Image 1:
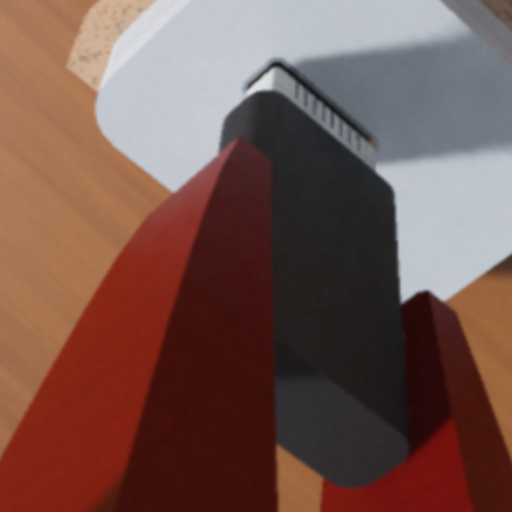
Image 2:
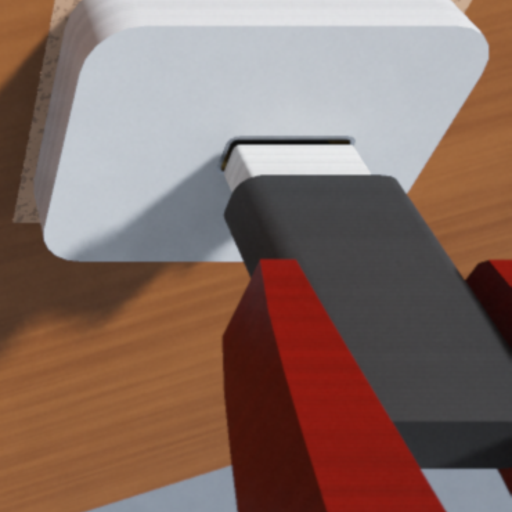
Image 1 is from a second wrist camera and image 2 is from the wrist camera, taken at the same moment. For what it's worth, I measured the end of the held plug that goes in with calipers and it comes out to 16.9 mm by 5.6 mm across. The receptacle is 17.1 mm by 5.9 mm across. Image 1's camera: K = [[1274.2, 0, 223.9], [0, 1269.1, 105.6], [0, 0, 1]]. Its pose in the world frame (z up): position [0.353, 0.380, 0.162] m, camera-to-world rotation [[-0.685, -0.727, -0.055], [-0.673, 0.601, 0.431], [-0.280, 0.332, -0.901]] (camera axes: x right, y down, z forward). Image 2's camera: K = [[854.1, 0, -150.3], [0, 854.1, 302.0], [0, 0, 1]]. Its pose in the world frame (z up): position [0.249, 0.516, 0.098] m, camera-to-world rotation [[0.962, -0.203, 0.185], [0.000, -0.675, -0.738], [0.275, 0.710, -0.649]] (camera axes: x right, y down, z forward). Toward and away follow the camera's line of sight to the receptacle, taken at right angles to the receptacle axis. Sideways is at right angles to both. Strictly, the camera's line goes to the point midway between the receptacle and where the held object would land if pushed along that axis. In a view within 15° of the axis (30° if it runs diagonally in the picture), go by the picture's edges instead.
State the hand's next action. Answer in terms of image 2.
It's lined up and straight, so guide it straight in.
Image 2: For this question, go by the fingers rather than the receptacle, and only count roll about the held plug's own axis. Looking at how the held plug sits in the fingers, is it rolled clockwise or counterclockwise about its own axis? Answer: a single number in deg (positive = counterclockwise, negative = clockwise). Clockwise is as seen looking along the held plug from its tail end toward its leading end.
0
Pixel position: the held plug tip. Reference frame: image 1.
[311, 121]
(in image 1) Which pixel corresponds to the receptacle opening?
[311, 117]
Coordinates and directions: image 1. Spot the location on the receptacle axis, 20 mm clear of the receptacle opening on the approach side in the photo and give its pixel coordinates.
[307, 214]
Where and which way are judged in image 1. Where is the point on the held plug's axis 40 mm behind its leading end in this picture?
[301, 346]
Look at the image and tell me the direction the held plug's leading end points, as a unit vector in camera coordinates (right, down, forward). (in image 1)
[0.08, -0.52, 0.85]
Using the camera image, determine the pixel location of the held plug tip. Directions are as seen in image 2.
[287, 160]
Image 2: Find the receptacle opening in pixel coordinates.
[284, 155]
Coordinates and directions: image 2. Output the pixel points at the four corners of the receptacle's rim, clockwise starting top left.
[231, 139], [353, 139], [335, 171], [218, 171]
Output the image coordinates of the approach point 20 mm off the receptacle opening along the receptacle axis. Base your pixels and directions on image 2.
[338, 252]
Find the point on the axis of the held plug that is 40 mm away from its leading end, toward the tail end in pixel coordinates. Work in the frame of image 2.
[410, 384]
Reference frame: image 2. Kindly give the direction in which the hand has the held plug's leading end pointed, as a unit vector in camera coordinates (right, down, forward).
[0.00, -0.74, 0.67]
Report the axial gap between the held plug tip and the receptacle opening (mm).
1.0 mm
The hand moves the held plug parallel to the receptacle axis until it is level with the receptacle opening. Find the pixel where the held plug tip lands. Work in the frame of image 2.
[284, 155]
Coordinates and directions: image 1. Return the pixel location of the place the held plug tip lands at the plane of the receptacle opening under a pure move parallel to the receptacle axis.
[311, 117]
